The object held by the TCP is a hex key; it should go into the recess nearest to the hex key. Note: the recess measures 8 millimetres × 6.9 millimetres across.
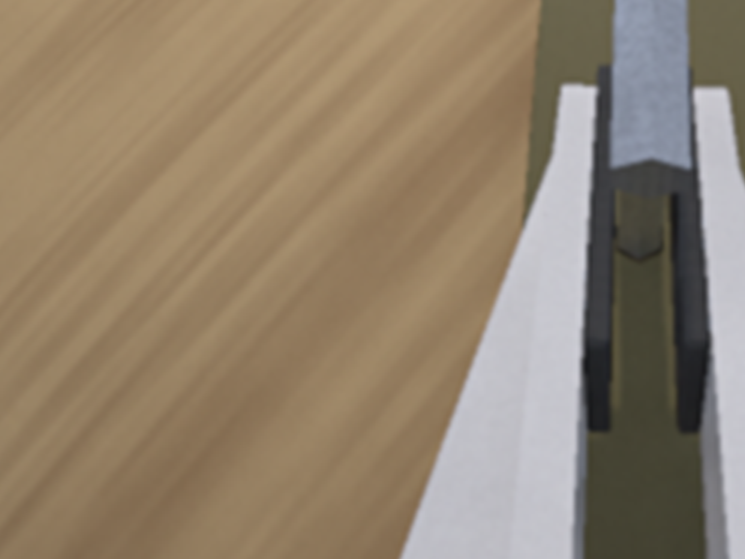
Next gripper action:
It's lined up and straight, so guide it straight in.
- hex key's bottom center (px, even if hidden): (639, 237)
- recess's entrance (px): (639, 238)
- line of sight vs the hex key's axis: 23.6 deg
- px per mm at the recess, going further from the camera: 6.3
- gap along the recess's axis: 0.2 mm
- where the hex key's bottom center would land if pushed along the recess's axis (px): (639, 237)
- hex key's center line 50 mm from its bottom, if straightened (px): (646, 33)
